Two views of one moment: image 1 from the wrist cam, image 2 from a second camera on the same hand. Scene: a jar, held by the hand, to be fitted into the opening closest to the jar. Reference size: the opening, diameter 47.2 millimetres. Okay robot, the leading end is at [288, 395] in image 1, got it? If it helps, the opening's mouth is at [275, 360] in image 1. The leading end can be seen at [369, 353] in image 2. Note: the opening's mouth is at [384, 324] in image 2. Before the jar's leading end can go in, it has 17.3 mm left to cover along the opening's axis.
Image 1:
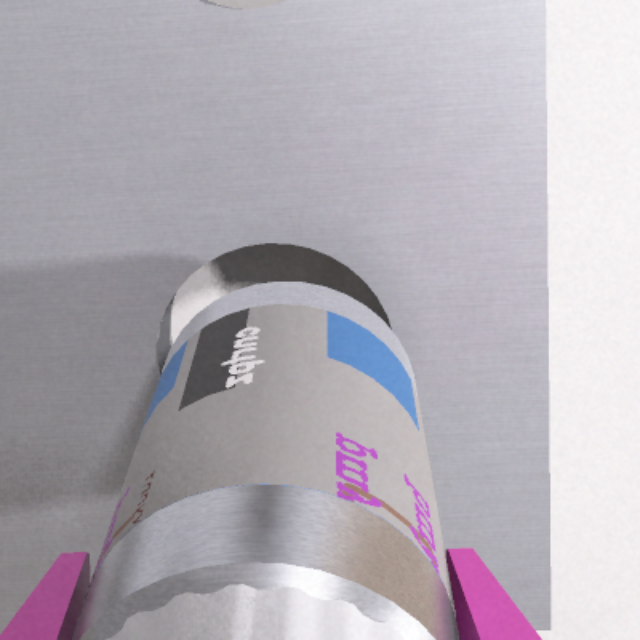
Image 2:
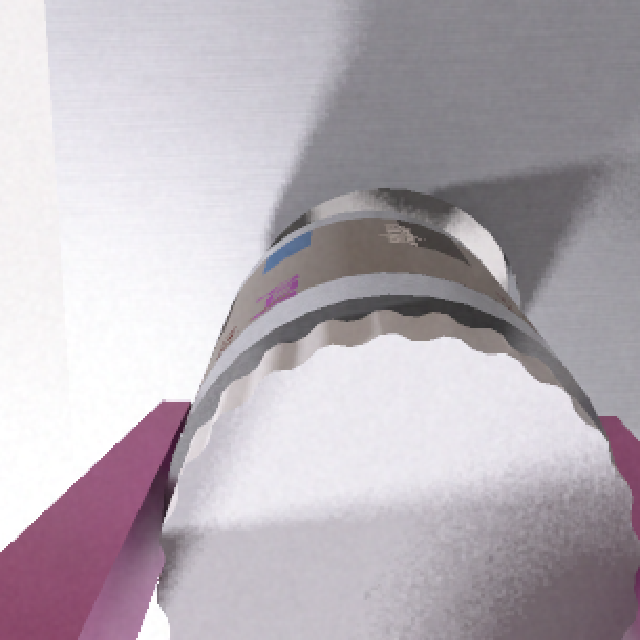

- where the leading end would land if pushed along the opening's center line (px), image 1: [291, 363]
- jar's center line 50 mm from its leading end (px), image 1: [274, 567]
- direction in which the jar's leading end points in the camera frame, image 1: [0.04, -0.34, 0.94]
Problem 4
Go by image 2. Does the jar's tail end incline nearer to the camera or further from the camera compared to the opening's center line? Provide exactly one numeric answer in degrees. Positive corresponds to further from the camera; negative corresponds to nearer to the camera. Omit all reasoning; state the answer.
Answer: -6
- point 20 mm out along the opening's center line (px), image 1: [269, 397]
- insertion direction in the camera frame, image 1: [0.04, -0.23, 0.97]
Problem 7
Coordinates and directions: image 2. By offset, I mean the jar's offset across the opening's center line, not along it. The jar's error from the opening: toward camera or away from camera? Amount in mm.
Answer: Toward camera, 1.0 mm.
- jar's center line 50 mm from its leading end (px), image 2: [382, 439]
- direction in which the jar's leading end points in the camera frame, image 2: [-0.09, -0.06, 0.99]
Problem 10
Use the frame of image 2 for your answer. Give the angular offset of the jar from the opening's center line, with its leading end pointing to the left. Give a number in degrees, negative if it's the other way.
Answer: 1
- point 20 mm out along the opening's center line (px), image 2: [389, 362]
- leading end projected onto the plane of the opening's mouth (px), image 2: [366, 320]
